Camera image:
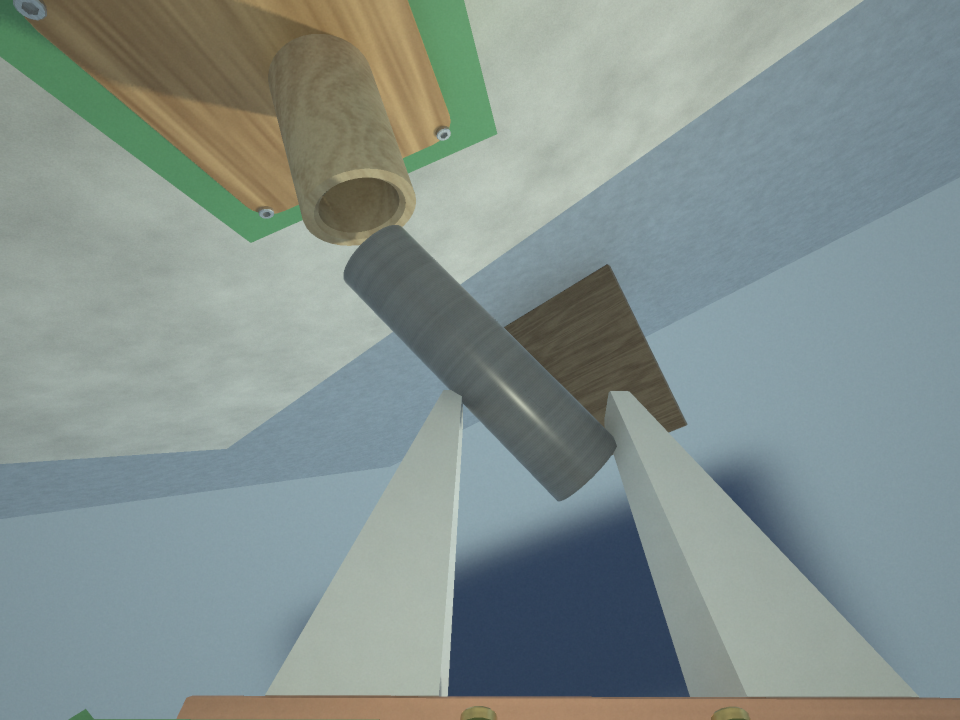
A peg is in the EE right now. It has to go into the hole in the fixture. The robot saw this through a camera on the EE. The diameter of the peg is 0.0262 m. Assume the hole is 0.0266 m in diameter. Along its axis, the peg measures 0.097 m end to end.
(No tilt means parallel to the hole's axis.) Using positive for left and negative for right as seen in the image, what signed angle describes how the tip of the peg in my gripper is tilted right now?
26°

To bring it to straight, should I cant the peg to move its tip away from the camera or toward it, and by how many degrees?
Tip away from the camera, 7°

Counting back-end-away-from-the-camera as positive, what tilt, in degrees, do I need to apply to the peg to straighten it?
-7 degrees

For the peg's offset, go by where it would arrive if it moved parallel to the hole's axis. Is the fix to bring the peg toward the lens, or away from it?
Toward the lens, 6 mm.
